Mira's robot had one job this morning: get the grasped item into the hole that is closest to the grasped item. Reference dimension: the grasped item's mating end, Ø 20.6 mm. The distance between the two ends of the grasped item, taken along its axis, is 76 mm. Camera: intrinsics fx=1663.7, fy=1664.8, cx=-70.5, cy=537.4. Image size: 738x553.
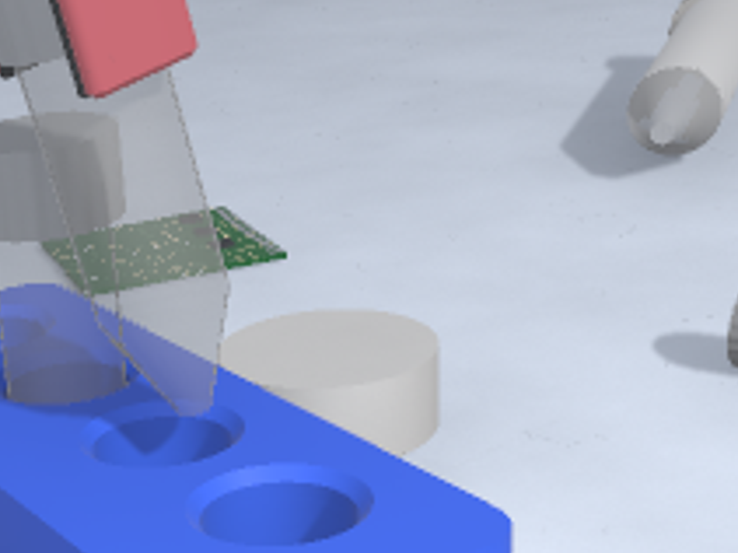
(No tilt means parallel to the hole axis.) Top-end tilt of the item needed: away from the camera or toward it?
The top end needs tilting 3° away from the camera.
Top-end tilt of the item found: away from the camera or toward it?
The top end is tilted 3° toward the camera.
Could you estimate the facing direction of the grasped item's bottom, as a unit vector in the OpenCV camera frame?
[0.33, 0.83, 0.45]
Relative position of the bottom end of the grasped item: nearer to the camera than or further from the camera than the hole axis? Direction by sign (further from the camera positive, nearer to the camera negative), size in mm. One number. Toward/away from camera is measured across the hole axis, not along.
3.1
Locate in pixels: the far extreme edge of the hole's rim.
[159, 405]
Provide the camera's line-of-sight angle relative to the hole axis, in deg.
66
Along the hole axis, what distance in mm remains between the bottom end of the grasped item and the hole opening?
2.2 mm
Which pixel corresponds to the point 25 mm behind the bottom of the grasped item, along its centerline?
[151, 264]
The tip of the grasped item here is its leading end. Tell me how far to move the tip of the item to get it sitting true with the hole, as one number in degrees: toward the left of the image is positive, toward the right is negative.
11°
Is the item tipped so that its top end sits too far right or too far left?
left
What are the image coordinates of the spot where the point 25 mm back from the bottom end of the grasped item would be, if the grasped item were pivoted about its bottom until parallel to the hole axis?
[183, 255]
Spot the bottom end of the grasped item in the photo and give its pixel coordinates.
[194, 408]
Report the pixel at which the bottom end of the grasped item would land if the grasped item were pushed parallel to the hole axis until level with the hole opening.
[195, 421]
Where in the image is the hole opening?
[160, 432]
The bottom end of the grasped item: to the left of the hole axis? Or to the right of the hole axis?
right
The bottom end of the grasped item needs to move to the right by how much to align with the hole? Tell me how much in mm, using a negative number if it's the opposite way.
-5.6
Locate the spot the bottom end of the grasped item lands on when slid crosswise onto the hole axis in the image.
[159, 419]
